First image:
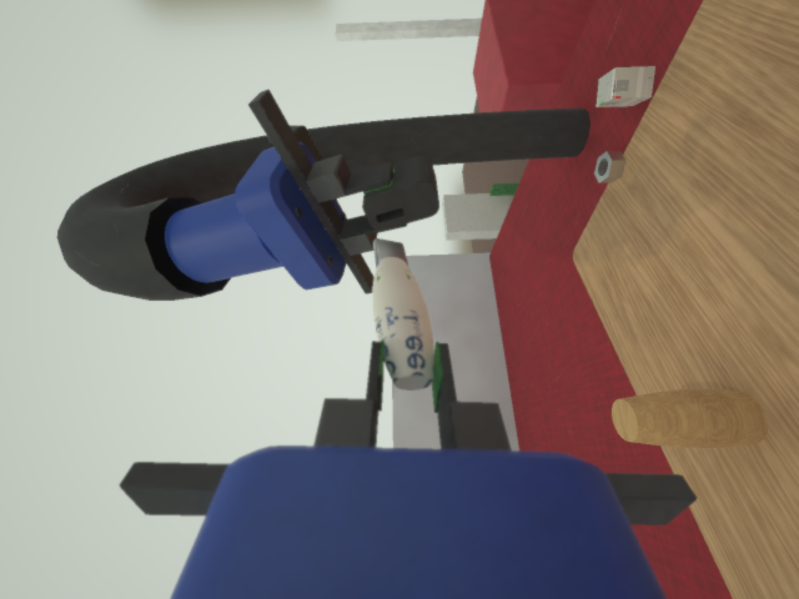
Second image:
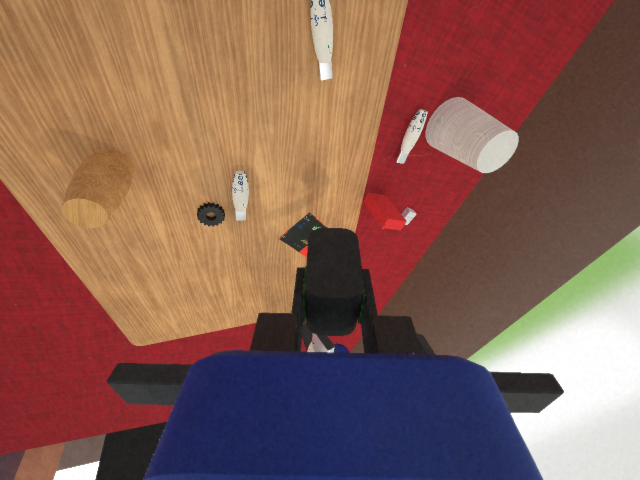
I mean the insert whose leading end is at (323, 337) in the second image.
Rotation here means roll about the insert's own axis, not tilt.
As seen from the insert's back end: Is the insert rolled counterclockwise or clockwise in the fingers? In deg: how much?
16 degrees clockwise
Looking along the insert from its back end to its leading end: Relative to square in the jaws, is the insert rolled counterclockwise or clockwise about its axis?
Clockwise
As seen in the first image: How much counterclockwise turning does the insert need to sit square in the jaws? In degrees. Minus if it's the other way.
16
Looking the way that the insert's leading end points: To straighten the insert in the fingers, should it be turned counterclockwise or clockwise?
Counterclockwise
